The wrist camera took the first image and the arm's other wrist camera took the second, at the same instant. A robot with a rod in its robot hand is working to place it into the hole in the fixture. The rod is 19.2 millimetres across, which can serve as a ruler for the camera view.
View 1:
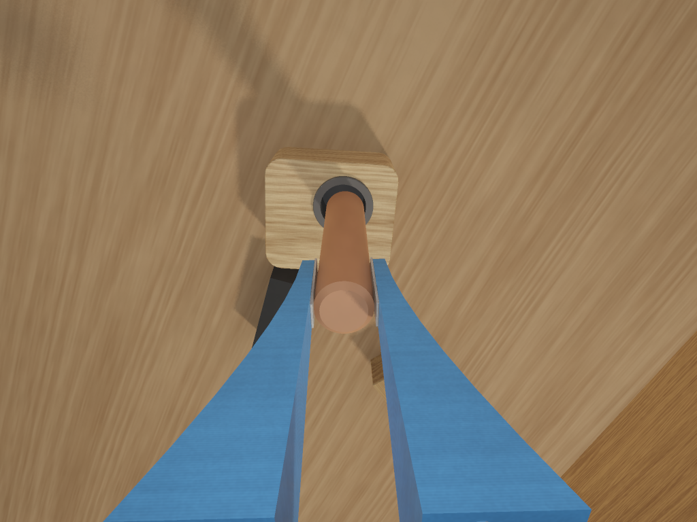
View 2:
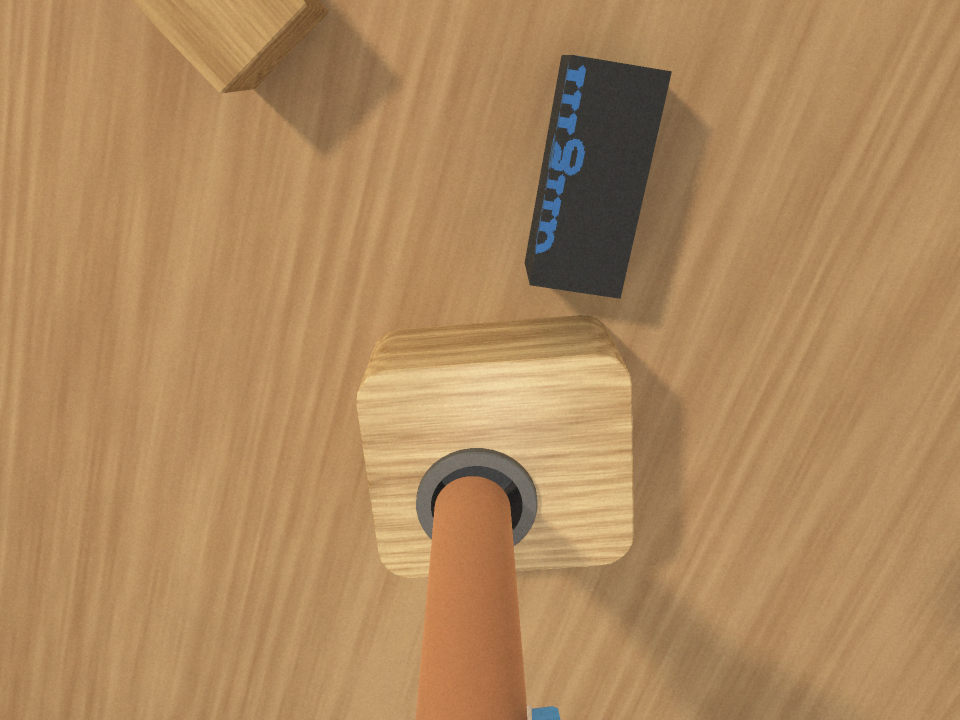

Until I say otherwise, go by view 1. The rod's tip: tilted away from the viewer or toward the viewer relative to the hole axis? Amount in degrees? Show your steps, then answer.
If it were straight, the rod would be seen about 18° from end-on
It's seen about 18° from end-on
Its rear end leans 18 - 18 = 0°
=> 0°
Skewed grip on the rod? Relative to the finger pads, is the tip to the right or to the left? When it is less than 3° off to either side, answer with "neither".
neither
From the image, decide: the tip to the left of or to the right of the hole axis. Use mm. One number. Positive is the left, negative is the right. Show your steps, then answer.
Tip at [345, 208], hole at [343, 206]
Gap along the axis ≈ 0.2 mm
Pushed straight in, it lands at [345, 208]
Its miss has a component of 1.9 px to the right
Scale that way ≈ 1.95 px/mm
Offset = 1.9 / 1.95 = 1.0 mm
=> -1.0
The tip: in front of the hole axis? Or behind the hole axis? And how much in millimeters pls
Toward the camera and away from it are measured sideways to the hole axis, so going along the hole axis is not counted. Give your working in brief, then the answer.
View 1: tip at [345, 208], hole at [343, 206]
View 2: tip at [472, 505], hole at [476, 506]
Let g be the gap along the axis, d the offset away from view 1's camera, and s the offset to the right in view 1
s ≈ 1.0 mm
In view 1 it looks 0.6 mm out along the axis: 0.3 g + 0.95 d - 0.01 s = 0.6
In view 2 it looks -0.3 mm out along the axis: 0.52 g - 0.85 d + 0.12 s = -0.3
Solving: g = 0.2 mm, d = 0.6 mm
=> 0.6 mm behind
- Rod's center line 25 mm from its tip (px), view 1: [344, 225]
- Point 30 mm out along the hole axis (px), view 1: [343, 227]
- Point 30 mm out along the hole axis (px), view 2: [476, 579]
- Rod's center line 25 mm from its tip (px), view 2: [472, 563]
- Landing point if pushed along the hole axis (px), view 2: [472, 505]
